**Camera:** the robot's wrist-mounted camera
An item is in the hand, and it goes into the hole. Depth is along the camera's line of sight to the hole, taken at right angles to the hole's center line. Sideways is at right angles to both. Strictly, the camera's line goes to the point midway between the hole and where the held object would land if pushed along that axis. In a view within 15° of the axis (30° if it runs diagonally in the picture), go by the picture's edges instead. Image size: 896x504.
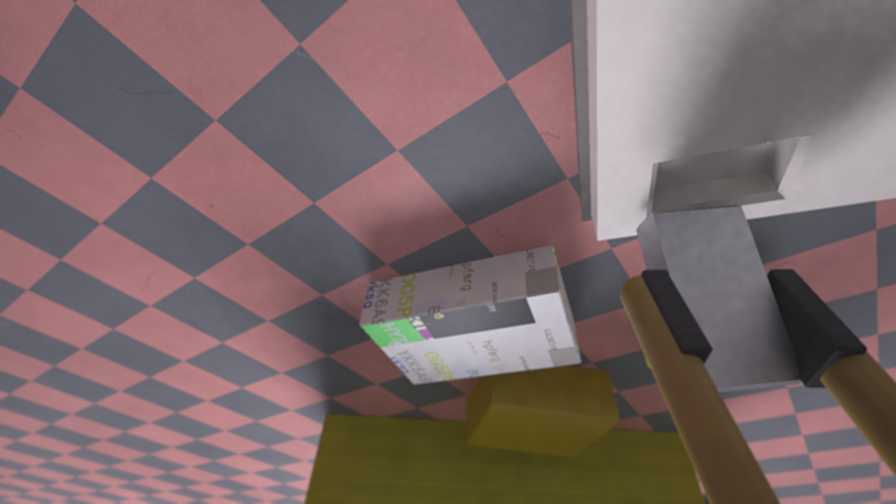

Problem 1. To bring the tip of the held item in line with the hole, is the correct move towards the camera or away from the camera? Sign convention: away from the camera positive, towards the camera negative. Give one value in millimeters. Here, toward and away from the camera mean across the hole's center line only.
-4
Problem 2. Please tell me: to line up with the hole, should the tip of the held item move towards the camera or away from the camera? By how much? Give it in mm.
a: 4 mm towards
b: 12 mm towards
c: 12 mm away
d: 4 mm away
a
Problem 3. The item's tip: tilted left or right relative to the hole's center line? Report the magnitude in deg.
right, 6 degrees
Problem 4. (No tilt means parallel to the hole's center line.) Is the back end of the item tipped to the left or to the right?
left
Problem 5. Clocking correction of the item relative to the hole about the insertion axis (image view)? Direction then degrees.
CCW 15 deg
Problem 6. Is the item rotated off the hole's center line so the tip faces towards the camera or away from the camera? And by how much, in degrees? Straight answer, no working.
towards, 18 degrees
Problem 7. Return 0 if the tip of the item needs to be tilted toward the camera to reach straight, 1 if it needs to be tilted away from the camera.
1
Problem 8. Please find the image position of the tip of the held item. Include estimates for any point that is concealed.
[685, 215]
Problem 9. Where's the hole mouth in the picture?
[722, 181]
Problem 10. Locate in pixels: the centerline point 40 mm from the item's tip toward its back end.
[738, 386]
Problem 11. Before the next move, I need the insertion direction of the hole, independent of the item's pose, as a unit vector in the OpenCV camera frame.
[0.03, -0.79, 0.61]
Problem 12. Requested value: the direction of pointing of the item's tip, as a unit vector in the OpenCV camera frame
[-0.09, -0.94, 0.34]
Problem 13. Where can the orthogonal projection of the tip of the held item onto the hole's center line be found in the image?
[725, 189]
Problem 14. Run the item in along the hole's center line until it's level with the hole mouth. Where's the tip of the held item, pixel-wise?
[682, 208]
